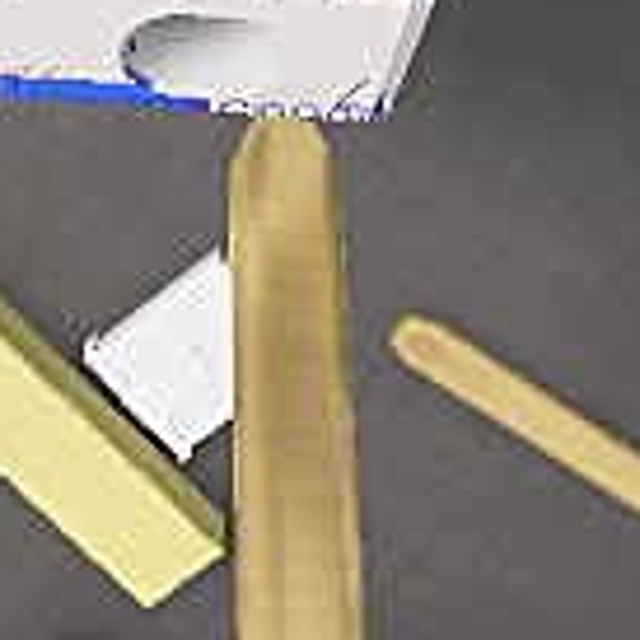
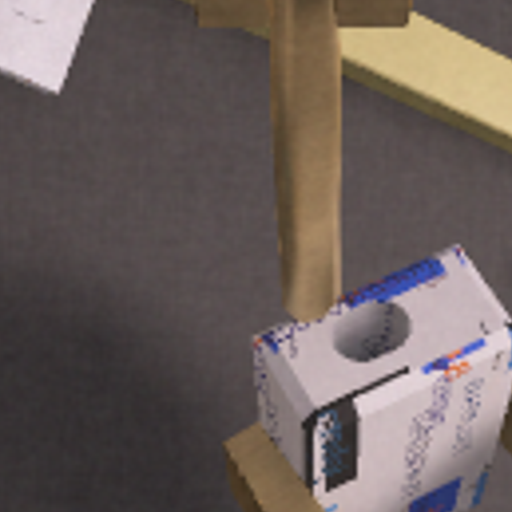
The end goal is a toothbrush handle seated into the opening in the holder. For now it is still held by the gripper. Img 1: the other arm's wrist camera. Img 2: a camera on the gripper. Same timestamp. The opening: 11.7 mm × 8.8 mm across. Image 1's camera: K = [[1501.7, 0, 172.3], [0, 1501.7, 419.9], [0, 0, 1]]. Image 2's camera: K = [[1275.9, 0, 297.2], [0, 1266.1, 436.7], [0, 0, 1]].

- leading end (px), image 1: x=282, y=128
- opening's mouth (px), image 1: x=204, y=58
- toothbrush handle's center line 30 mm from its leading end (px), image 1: x=297, y=526
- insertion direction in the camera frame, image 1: [0.00, -0.92, 0.40]
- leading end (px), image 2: x=310, y=312
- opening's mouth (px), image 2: x=370, y=330
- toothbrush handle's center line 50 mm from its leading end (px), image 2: x=305, y=63
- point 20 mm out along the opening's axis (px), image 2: x=375, y=249
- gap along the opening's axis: 0.001 m
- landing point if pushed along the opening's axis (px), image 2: x=310, y=316
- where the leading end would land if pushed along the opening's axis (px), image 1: x=282, y=115

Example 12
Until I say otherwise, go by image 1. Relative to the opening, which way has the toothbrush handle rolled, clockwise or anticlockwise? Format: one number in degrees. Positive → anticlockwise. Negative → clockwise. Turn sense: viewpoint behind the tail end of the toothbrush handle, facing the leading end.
-8

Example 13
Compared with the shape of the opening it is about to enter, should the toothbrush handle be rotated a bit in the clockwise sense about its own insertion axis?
No

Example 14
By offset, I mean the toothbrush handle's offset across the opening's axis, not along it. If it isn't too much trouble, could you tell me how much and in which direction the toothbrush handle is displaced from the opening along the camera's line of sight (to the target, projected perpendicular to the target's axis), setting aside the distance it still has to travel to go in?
7 mm away from the camera
